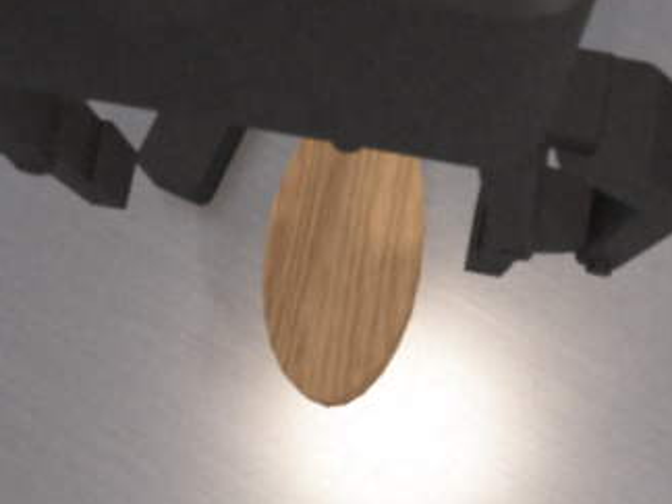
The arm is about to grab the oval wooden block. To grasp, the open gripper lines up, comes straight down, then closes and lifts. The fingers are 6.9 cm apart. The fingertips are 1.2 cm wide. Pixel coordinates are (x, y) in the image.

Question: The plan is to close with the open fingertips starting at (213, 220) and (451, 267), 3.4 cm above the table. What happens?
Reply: The fingers miss it, and close on air.
